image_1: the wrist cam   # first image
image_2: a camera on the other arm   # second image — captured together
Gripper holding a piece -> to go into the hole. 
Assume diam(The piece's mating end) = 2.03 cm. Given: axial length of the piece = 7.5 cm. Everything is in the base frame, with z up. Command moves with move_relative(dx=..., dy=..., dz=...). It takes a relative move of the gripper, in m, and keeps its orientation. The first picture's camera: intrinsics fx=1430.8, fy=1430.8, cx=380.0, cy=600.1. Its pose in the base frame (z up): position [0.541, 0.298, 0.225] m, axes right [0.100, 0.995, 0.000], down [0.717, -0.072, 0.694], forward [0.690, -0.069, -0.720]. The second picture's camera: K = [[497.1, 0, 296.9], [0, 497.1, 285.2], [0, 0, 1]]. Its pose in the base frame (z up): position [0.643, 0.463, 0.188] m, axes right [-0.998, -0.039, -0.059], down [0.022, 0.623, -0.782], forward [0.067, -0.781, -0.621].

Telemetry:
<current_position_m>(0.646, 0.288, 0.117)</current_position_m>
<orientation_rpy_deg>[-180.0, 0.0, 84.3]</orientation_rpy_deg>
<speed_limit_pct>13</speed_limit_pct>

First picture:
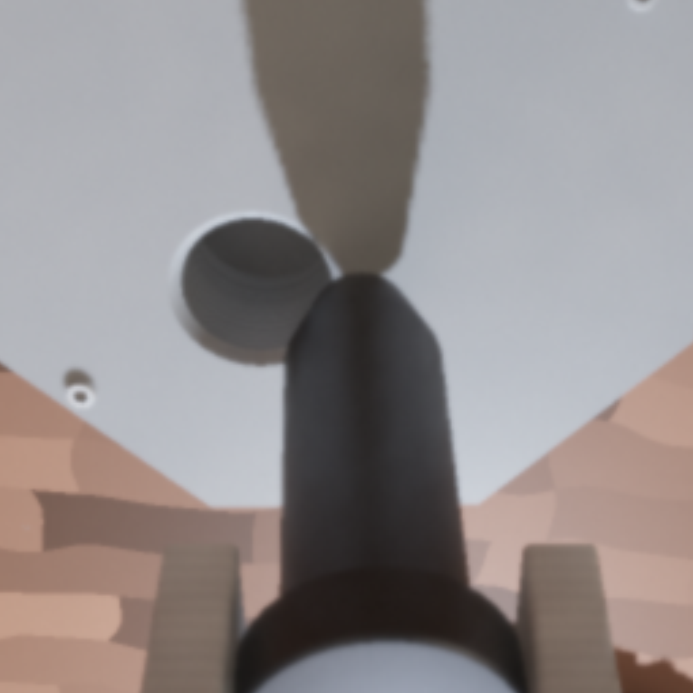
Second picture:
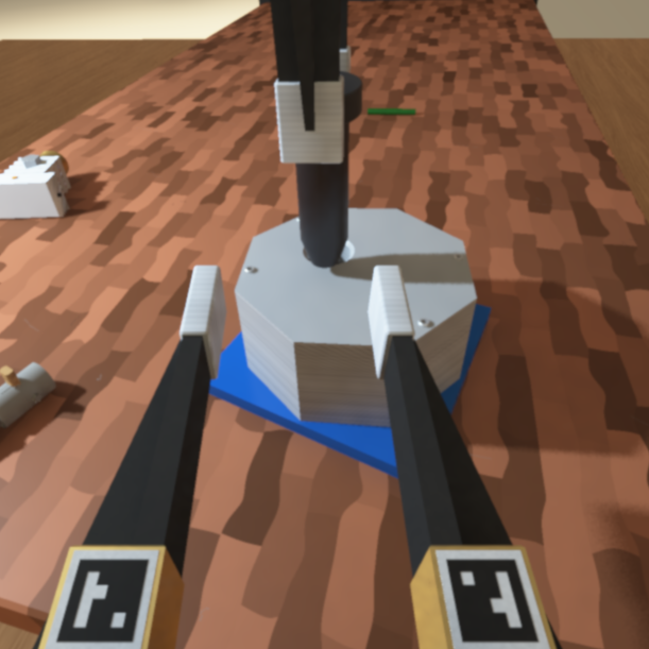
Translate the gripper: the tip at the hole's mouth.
move_relative(dx=-0.002, dy=-0.014, dz=-0.005)
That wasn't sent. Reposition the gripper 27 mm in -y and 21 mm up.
move_relative(dx=0.000, dy=-0.027, dz=0.021)
